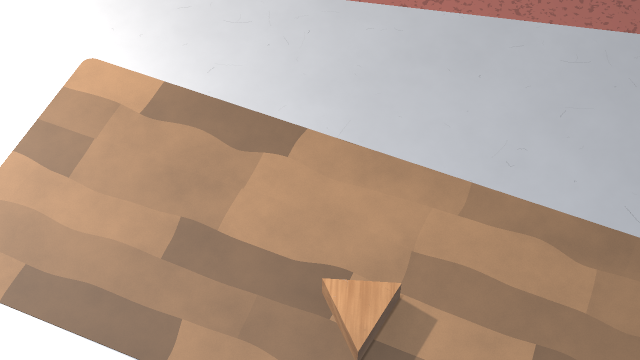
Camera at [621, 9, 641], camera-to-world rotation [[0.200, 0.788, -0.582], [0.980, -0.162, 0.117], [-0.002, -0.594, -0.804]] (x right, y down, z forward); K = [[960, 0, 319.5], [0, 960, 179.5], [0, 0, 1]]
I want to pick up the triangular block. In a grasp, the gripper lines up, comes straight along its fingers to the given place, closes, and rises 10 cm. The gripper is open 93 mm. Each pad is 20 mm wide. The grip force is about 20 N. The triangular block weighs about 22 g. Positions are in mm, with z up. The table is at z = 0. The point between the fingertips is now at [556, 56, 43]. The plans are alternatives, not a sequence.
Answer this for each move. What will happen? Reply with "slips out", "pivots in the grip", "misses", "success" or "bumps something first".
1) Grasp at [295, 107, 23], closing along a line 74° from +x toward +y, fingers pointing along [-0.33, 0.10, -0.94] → slips out
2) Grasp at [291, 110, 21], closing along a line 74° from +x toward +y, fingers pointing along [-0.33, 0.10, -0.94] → slips out
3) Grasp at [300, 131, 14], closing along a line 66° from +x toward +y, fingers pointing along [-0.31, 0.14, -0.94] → bumps something first
